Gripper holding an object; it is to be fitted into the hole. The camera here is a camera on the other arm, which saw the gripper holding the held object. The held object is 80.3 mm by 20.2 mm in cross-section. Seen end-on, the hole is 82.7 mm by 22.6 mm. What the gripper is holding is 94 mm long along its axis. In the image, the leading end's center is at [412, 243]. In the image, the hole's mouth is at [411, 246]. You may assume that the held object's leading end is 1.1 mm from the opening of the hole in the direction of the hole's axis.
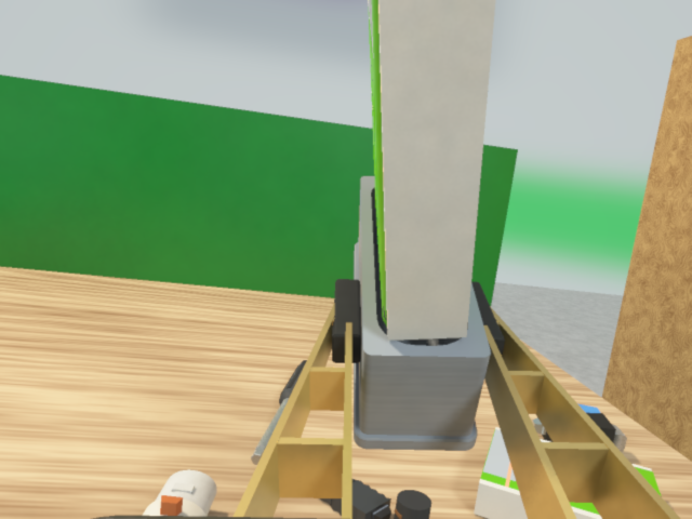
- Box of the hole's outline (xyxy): [371, 181, 468, 345]
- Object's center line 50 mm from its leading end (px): [414, 69]
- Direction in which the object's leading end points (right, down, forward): [0.06, 0.81, 0.58]
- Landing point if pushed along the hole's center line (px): [412, 246]

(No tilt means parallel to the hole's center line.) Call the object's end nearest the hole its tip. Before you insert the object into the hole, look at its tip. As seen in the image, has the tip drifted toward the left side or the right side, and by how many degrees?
The right side, 5 degrees

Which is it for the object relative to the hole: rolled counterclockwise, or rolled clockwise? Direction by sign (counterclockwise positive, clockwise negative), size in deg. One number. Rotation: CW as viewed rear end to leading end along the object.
0
